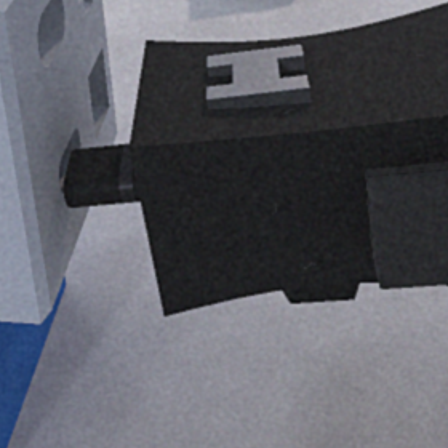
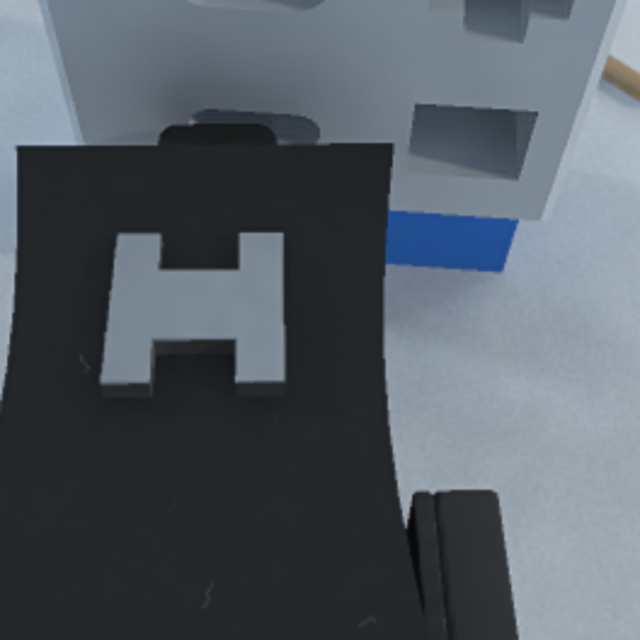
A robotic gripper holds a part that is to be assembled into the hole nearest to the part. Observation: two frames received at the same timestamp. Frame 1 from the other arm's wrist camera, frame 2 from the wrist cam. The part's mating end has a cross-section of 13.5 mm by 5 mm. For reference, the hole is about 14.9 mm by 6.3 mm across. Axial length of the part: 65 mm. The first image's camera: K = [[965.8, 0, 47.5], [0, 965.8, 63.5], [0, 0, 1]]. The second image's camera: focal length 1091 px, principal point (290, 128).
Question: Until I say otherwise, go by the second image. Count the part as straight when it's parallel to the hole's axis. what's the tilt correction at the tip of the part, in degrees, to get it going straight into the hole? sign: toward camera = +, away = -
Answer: +6°

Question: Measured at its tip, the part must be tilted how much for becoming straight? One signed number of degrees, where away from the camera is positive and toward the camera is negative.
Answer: -6°

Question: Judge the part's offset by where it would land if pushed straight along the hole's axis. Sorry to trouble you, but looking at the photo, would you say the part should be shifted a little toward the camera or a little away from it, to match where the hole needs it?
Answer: toward

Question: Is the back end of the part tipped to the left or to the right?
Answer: right

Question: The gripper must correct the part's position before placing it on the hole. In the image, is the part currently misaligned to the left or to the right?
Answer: To the left

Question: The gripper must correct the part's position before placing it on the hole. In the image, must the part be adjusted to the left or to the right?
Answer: To the right
